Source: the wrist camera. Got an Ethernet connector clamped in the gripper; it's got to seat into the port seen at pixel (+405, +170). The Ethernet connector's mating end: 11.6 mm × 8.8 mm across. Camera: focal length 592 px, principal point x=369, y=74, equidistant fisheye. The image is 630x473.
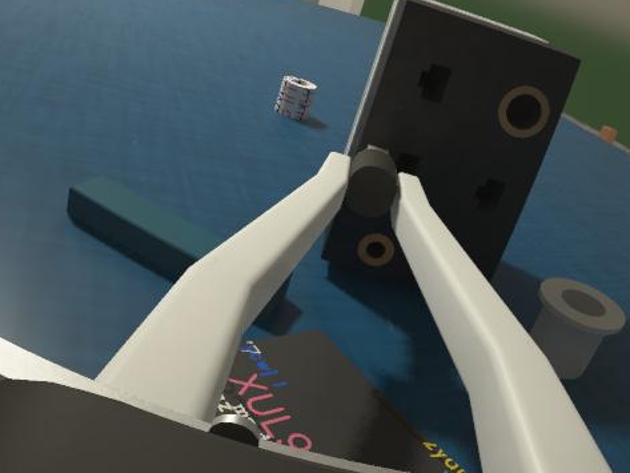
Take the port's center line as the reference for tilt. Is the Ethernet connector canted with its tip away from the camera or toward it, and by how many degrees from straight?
Tip away from the camera, 8°
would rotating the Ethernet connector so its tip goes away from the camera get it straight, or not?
no
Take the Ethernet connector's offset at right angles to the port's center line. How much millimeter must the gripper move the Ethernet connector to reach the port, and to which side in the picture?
10.3 mm to the right
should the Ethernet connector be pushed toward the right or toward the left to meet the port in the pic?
toward the right
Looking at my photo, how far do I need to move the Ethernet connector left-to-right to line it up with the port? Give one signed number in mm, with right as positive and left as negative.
+10.3 mm
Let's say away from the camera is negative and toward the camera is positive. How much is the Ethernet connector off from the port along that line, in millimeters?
+3.6 mm
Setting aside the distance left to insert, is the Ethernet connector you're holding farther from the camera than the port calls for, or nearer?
Nearer
